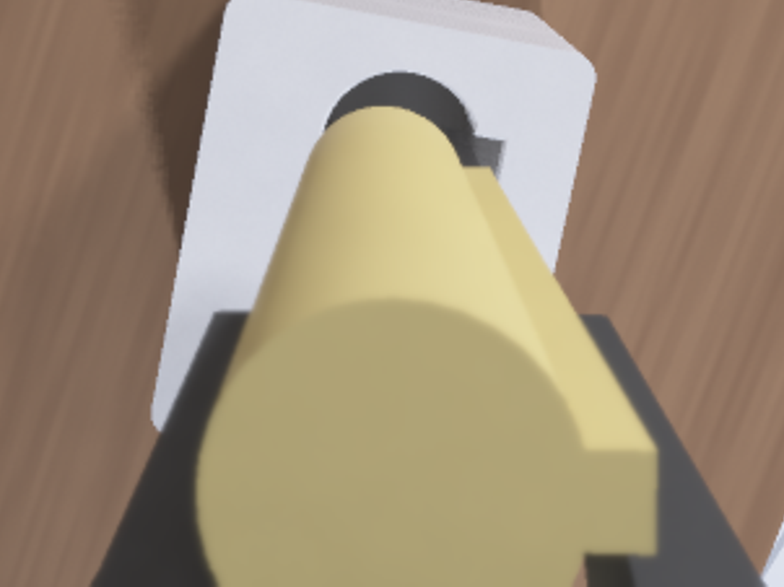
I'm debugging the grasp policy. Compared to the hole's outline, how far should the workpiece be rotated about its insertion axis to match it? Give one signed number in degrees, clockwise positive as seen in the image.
10°
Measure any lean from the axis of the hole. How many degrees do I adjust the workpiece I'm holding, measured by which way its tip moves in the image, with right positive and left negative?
-2°
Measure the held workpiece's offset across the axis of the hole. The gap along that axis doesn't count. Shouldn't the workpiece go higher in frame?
No
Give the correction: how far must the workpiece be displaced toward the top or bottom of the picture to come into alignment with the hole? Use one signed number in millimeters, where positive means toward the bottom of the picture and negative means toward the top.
+2 mm
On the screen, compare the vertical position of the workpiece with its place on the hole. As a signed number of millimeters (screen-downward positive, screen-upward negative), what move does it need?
+2 mm
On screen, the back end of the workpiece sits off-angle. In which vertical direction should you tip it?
Down
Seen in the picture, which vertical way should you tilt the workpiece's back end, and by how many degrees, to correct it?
Down, 6°
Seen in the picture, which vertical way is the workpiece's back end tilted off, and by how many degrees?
Up, 6°
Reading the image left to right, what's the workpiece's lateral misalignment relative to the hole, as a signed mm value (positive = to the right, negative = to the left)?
-4 mm
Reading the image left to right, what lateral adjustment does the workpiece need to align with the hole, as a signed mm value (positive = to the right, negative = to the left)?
+4 mm
